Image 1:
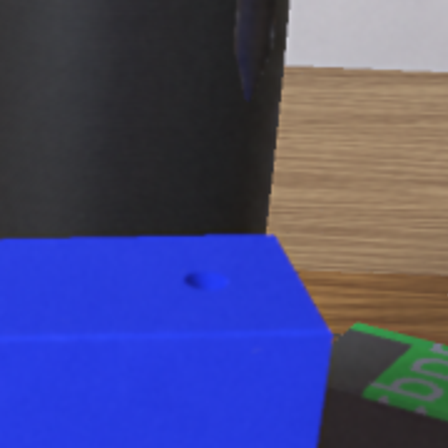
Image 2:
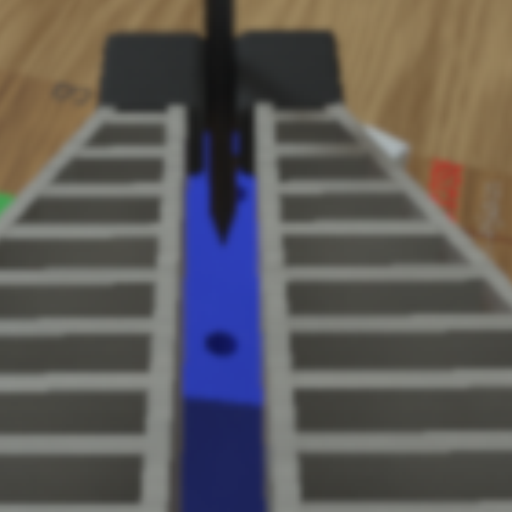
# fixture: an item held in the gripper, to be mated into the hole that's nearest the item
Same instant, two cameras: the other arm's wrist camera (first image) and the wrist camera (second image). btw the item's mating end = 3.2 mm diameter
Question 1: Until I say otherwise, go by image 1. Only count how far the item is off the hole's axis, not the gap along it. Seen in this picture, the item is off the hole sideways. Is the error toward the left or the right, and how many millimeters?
Toward the right, 2.1 mm

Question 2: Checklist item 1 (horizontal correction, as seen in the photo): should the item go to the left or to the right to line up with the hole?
Left

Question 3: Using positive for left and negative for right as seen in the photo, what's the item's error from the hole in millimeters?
-2.1 mm

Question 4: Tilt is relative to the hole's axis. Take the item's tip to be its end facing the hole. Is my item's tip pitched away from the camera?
Yes.

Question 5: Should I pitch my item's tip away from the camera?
No.

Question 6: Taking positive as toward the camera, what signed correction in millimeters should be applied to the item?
-1.0 mm
